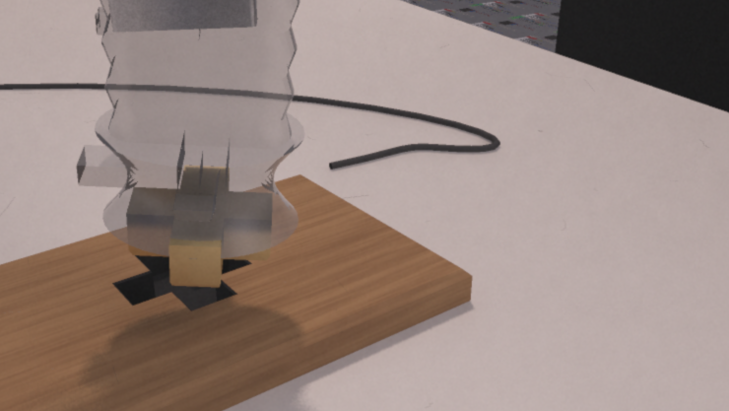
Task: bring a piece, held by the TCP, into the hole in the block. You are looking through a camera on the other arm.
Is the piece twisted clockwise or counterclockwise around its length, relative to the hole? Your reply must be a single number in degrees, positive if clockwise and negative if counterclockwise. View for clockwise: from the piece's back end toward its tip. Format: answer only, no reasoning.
+33
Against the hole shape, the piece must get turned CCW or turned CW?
CCW
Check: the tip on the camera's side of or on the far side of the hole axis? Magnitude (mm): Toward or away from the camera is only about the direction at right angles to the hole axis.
15 mm to the camera's side
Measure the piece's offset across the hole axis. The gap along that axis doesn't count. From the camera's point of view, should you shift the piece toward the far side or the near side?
The far side
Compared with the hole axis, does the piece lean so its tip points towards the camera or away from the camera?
Away
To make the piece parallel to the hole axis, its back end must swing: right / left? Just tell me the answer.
Left
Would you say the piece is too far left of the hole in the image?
No
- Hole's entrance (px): (183, 273)
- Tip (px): (201, 244)
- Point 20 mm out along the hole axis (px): (175, 196)
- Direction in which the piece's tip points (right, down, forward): [-0.06, 0.82, 0.57]
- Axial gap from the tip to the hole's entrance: 16 mm
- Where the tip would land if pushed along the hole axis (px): (207, 306)
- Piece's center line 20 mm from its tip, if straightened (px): (193, 157)
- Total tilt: 9°
